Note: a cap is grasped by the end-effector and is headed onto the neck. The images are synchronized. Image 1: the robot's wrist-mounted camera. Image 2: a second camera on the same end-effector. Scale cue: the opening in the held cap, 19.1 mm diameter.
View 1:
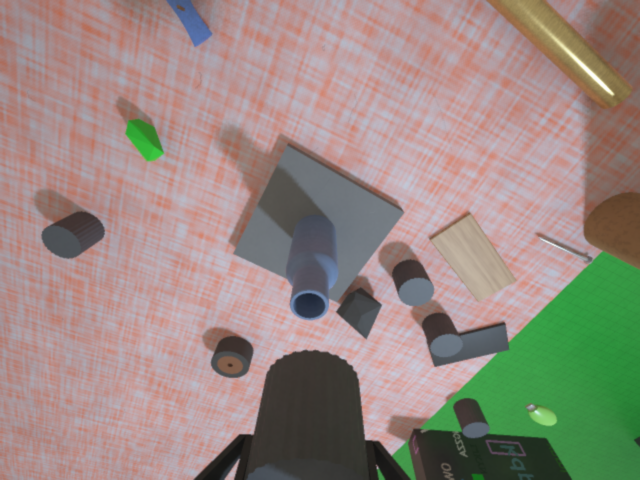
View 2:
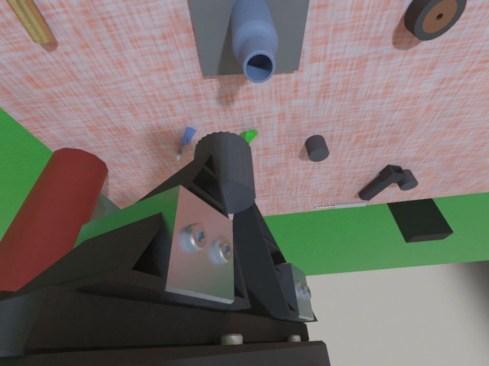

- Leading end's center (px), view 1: (312, 383)
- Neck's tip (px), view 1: (309, 305)
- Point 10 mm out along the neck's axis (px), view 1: (307, 321)
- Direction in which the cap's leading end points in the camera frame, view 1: [0.02, -0.46, 0.89]
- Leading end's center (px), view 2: (223, 152)
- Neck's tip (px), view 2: (259, 68)
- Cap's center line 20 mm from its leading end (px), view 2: (223, 191)
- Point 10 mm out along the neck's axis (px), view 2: (261, 77)
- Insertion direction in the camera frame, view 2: [-0.05, -0.81, 0.59]
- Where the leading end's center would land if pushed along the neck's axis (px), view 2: (223, 82)
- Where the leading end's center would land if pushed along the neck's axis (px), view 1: (318, 266)
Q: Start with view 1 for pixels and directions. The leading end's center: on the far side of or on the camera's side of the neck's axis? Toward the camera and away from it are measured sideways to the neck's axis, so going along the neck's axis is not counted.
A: Camera's side
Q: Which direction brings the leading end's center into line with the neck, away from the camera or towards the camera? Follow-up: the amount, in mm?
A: Away, 21.3 mm
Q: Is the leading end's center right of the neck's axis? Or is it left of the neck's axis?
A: Right
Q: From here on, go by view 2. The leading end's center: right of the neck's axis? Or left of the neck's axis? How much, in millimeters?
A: Left, 20.5 mm
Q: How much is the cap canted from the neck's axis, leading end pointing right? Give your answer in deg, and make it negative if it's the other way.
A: 0
